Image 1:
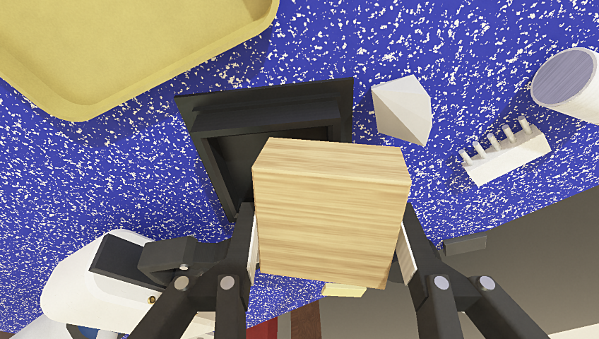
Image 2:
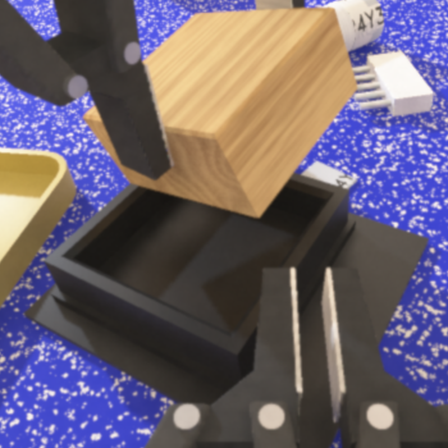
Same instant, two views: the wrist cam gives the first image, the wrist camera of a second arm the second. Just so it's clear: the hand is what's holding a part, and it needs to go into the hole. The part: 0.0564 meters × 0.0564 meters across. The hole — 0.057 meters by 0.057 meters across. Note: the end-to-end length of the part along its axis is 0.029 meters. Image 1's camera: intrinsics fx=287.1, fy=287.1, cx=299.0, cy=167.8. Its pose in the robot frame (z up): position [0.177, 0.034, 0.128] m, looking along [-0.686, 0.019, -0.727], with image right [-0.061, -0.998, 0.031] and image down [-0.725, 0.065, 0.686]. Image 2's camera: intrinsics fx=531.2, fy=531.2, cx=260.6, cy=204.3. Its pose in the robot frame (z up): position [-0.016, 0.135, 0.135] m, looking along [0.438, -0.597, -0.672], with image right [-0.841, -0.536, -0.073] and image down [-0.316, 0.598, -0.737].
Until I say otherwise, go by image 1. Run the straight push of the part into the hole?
Not yet. Tilt the part's tail end 10° to the right and 13° further from the camera, pivoting on its leading end. Turn it 6° anticlockwise, as seen from its tail end. Shift the part 0.0263 m to the left and 0.0022 m further from the camera. Then push it straight in.
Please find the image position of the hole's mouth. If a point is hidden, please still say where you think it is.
(276, 178)
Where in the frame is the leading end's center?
(328, 193)
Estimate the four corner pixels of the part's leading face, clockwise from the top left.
(272, 138), (396, 147), (377, 241), (275, 229)
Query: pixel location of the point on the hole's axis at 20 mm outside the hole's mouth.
(274, 208)
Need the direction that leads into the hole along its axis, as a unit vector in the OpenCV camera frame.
[-0.03, -0.69, 0.73]
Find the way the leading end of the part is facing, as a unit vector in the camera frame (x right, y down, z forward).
[0.15, -0.50, 0.85]
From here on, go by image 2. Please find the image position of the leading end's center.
(241, 138)
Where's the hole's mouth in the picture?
(202, 223)
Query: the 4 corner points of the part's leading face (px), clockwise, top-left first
(229, 83), (354, 92), (259, 217), (134, 183)
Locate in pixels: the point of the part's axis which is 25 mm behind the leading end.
(209, 73)
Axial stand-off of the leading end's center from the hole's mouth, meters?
0.0145 m
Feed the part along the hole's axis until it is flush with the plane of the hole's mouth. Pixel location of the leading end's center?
(245, 173)
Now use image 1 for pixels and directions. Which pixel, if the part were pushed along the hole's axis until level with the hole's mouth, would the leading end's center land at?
(325, 173)
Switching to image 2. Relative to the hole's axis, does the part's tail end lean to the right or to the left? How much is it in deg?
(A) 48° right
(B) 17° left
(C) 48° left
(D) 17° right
B
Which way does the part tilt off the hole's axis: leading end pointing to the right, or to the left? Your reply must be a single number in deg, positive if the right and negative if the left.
17
